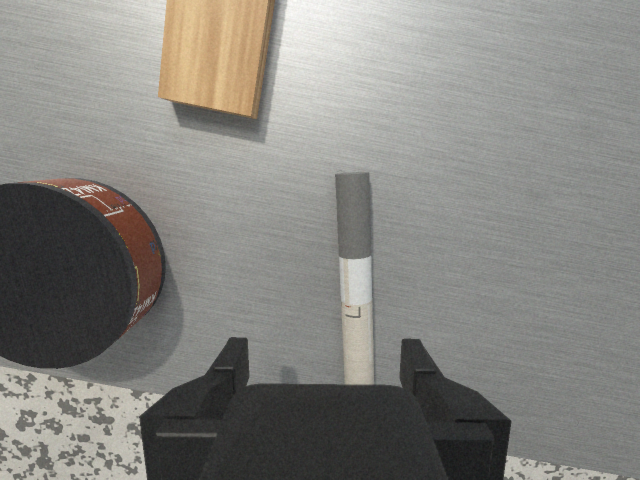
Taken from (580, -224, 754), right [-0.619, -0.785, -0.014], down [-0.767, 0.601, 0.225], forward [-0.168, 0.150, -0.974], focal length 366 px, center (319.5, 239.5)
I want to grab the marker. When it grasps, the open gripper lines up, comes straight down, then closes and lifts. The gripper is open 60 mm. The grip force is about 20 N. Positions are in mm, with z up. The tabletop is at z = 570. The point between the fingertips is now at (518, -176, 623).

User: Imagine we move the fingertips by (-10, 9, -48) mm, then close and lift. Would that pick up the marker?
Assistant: Yes.

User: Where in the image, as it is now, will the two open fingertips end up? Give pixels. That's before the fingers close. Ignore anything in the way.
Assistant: (266, 332) and (379, 333)

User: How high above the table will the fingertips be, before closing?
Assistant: 6 mm

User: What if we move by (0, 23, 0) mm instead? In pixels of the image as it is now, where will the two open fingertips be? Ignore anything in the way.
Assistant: (206, 388) and (354, 390)
